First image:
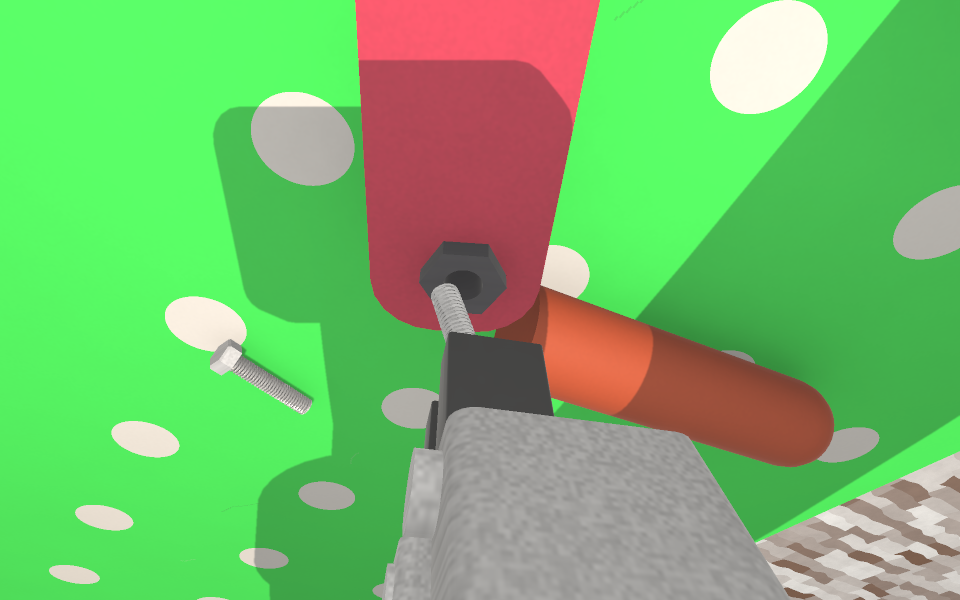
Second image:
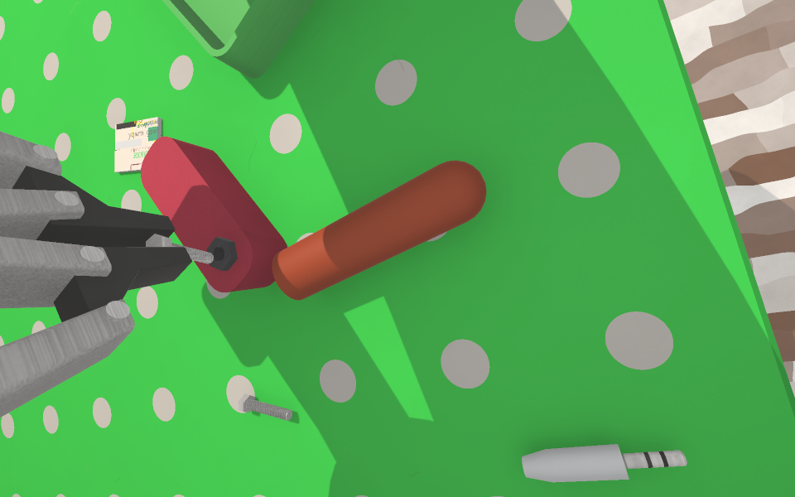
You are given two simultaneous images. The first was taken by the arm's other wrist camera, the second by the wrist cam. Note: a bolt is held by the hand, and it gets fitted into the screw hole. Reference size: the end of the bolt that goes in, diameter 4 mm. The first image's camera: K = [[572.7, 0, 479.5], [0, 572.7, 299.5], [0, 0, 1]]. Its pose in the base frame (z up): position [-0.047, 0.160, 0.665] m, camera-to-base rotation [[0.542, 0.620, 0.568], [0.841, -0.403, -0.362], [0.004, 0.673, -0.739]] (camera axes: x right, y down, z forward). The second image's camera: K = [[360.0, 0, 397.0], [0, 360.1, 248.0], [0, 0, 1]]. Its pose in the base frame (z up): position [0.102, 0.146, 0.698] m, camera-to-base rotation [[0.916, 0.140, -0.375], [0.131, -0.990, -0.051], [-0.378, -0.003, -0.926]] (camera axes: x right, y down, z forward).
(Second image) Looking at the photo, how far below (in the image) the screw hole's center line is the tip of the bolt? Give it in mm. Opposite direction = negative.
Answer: +1.5
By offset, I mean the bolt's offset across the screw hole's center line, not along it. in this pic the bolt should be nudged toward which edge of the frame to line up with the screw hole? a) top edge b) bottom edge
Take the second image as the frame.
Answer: a
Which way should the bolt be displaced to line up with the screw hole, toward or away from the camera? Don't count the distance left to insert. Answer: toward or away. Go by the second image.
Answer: toward
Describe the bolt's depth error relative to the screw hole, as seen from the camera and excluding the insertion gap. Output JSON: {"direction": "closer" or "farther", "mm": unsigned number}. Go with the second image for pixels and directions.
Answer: {"direction": "farther", "mm": 2.1}
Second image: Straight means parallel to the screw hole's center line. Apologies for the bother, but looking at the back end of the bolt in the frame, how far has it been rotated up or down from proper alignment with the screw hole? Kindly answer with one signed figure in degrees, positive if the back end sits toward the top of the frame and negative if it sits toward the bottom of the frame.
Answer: +11°
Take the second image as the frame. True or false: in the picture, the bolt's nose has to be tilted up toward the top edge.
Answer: True
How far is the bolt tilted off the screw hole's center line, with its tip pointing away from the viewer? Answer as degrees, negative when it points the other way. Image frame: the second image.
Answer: +12
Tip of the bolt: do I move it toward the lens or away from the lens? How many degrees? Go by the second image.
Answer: Toward the lens, 12°
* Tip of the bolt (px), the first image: (444, 293)
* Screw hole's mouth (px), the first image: (463, 285)
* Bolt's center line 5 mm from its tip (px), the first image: (453, 318)
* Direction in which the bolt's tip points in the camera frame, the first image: [-0.28, -0.66, 0.69]
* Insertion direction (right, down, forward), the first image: [0.00, -0.67, 0.74]
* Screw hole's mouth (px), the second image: (218, 253)
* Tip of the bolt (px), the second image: (209, 258)
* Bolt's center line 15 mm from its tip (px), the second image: (175, 250)
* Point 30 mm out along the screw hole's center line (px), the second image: (128, 255)
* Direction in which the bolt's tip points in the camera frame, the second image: [0.18, 0.19, 0.96]
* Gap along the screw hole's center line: 2.3 mm
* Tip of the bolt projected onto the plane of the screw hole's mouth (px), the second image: (214, 258)
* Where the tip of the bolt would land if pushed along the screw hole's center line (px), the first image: (445, 282)
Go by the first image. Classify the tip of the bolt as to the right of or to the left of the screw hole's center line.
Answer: Left
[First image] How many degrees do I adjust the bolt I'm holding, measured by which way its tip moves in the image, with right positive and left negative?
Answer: 16°
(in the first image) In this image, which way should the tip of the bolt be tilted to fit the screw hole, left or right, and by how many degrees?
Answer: Right, 16 degrees
